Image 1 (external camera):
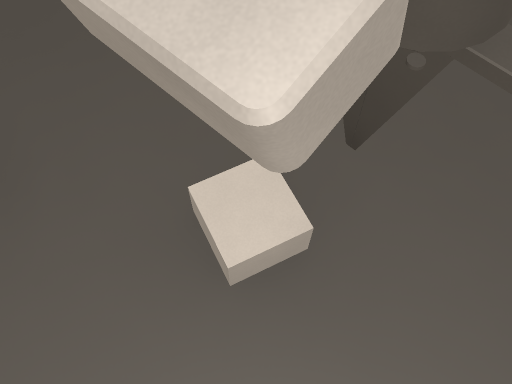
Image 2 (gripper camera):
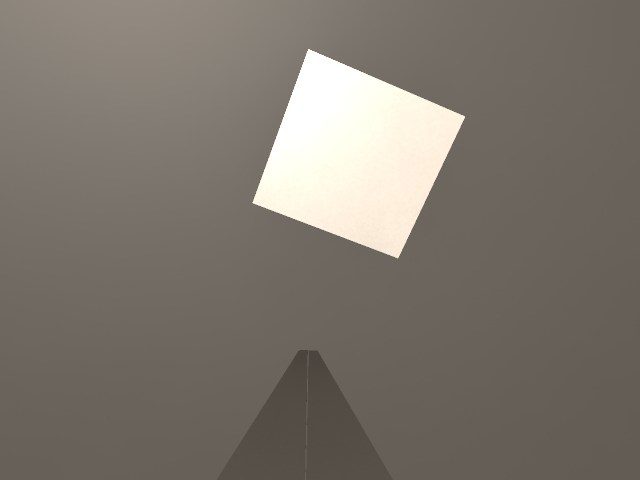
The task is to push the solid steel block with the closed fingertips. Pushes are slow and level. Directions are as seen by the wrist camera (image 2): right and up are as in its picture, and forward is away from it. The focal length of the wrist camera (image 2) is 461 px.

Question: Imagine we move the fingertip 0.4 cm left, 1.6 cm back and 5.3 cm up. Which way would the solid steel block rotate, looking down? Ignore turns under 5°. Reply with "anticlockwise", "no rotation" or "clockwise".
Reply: clockwise

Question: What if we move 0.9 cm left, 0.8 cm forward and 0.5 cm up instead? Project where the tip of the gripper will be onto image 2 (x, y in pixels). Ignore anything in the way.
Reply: [279, 332]

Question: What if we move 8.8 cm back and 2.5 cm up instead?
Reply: [280, 320]
